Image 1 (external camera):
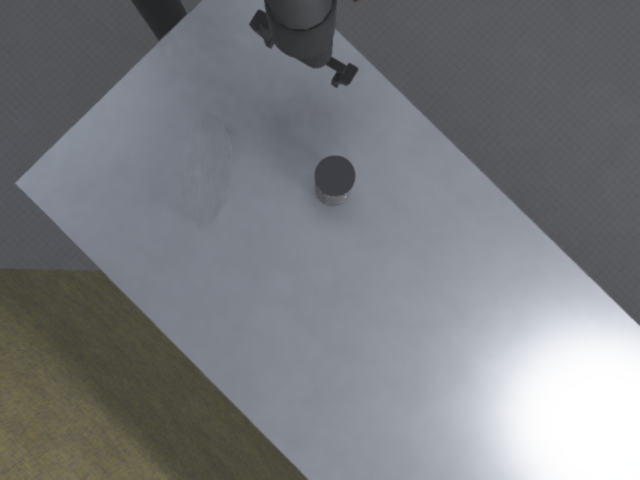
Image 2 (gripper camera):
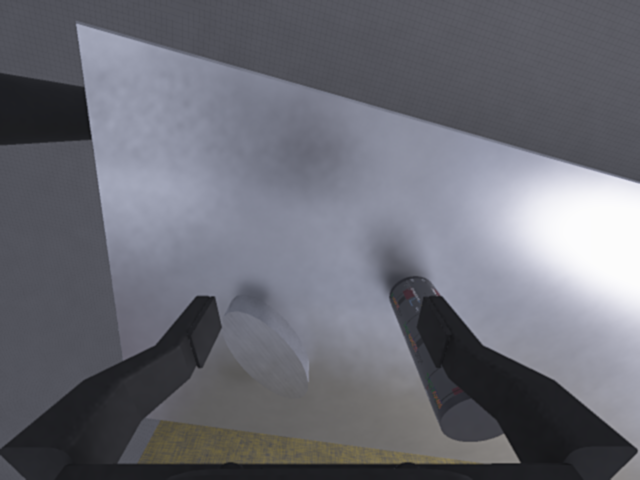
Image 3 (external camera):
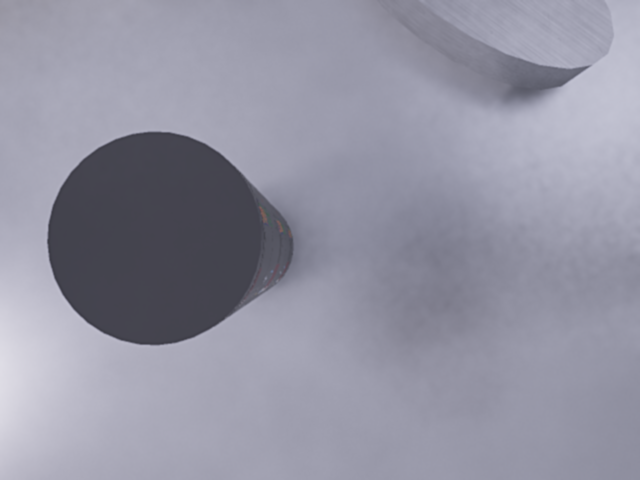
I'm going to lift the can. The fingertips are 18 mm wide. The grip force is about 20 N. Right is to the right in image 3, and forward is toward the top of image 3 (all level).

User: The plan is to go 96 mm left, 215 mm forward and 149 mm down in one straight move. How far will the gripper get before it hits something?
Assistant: About 222 mm
